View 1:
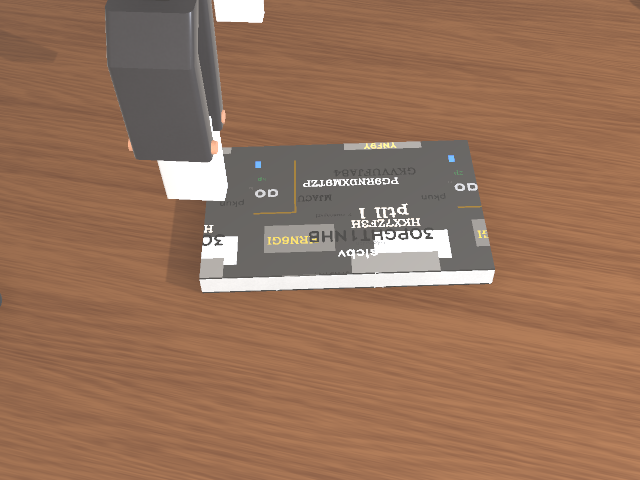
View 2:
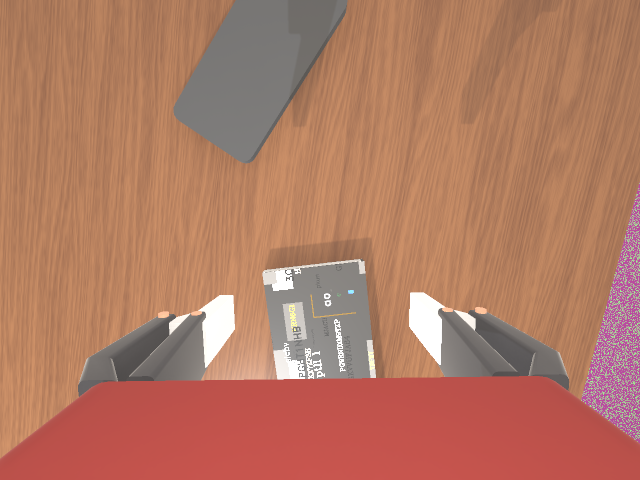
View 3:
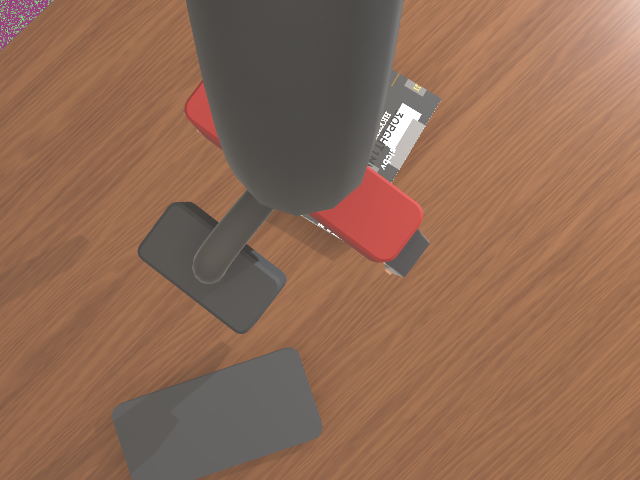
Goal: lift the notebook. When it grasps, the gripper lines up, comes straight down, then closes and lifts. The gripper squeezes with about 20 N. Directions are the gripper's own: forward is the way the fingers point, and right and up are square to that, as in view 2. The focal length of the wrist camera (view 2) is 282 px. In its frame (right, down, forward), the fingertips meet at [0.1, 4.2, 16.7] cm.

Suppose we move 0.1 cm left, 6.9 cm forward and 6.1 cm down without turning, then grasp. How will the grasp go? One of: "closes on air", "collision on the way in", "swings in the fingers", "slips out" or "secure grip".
secure grip

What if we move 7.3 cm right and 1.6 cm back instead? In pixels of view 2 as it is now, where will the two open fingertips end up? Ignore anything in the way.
[361, 321] and [556, 319]

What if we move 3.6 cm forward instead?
[249, 294] and [393, 292]
